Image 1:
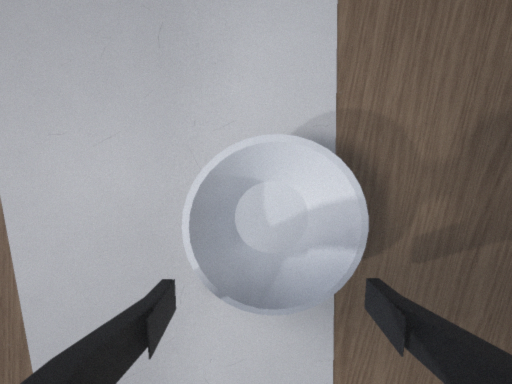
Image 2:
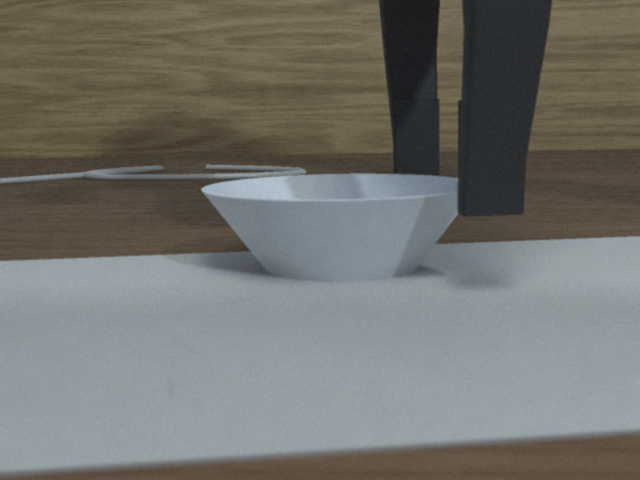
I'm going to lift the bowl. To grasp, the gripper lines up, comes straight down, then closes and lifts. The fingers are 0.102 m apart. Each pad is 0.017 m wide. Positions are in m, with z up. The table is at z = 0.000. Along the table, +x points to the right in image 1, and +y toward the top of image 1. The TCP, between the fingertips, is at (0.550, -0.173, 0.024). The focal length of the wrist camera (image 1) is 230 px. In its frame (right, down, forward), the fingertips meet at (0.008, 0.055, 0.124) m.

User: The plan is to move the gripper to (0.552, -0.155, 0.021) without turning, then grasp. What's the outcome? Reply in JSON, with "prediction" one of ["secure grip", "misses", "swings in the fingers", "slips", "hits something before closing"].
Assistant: {"prediction": "secure grip"}

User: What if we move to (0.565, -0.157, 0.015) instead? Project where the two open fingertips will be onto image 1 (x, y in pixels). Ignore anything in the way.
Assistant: (207, 258) and (385, 257)
